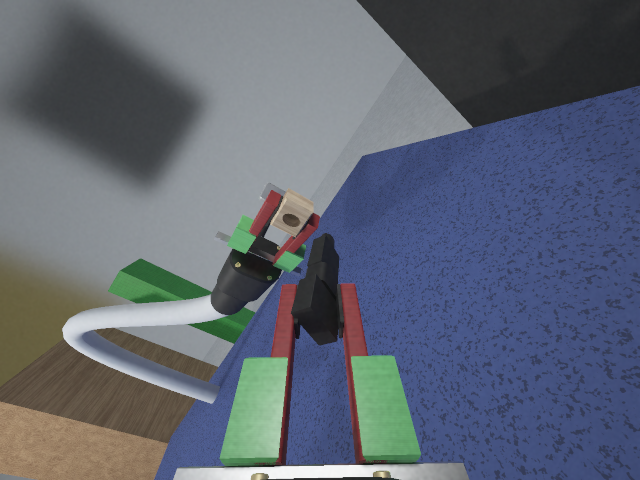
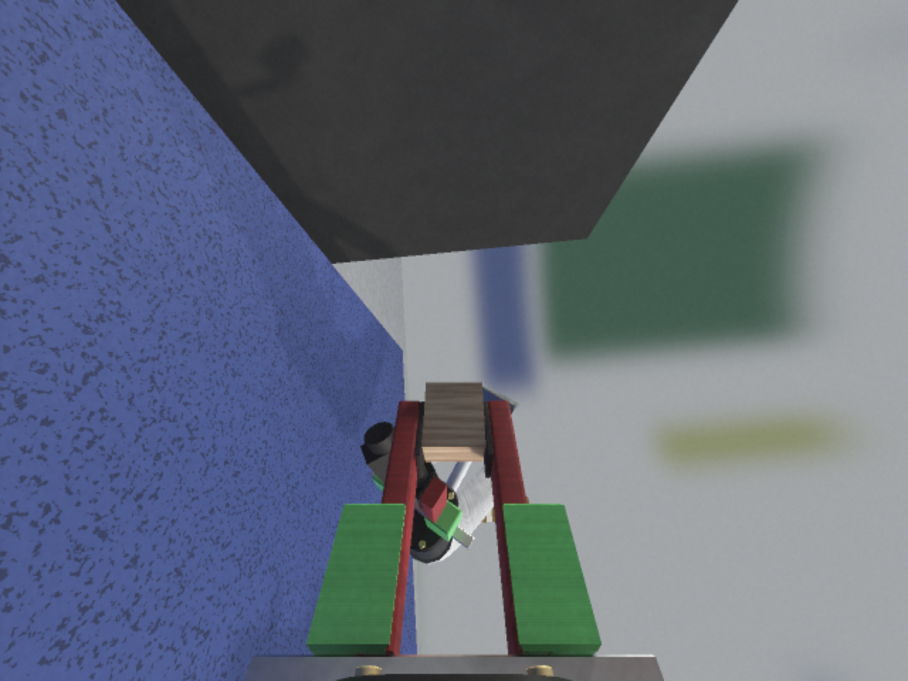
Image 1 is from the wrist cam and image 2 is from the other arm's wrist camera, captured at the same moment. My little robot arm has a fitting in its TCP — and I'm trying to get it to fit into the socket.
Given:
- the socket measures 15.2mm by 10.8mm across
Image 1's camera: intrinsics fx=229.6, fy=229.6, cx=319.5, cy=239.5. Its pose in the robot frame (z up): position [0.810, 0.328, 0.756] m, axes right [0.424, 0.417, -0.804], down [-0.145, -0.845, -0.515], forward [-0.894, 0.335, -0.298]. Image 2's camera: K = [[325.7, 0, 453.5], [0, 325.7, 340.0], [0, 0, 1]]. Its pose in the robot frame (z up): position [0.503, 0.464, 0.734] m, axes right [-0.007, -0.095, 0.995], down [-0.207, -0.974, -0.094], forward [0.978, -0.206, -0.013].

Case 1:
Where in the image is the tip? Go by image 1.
[328, 239]

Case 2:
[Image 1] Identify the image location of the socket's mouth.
[291, 220]

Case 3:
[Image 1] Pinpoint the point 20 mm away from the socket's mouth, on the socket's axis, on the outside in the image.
[289, 234]

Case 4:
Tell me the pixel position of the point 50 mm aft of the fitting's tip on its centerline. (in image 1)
[321, 281]

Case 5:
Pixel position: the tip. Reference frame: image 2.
[378, 432]

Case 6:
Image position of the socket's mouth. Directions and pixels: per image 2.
[452, 432]

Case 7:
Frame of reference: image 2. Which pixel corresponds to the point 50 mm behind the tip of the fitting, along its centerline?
[404, 468]

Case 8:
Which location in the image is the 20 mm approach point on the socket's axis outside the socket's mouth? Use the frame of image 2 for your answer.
[453, 447]

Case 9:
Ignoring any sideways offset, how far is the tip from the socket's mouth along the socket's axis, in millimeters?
2.3 mm

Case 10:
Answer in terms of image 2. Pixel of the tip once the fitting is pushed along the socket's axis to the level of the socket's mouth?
[377, 430]

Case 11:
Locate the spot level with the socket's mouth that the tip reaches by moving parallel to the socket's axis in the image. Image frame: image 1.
[327, 238]

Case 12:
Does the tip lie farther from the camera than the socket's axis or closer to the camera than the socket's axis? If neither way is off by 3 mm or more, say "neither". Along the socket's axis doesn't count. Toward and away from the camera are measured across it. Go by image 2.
farther

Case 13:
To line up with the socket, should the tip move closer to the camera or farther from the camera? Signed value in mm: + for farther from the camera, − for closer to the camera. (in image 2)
-11.4

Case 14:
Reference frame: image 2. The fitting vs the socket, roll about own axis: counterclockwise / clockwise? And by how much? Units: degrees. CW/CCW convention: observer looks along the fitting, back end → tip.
clockwise, 28 degrees

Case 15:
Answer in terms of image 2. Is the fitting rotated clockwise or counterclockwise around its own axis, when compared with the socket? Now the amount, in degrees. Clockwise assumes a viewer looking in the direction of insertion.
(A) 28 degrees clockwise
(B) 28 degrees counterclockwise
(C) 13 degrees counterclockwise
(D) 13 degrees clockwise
A

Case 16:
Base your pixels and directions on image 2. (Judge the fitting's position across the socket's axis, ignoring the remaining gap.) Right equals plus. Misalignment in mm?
-32.4 mm

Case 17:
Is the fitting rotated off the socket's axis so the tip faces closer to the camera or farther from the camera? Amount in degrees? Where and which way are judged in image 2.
farther, 5 degrees

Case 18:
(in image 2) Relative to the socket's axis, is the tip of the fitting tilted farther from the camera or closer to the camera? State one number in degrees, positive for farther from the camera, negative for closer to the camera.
5

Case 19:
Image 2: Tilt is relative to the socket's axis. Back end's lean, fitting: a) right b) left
a

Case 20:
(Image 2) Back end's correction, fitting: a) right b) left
b

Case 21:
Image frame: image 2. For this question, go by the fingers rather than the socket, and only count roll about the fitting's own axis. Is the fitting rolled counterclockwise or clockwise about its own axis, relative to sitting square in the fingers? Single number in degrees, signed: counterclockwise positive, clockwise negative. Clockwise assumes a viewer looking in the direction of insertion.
29

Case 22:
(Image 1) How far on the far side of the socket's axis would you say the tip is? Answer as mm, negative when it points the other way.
16.4

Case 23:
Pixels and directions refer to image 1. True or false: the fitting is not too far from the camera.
False

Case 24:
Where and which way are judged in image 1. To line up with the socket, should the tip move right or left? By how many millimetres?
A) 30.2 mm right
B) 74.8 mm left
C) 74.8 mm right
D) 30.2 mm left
D
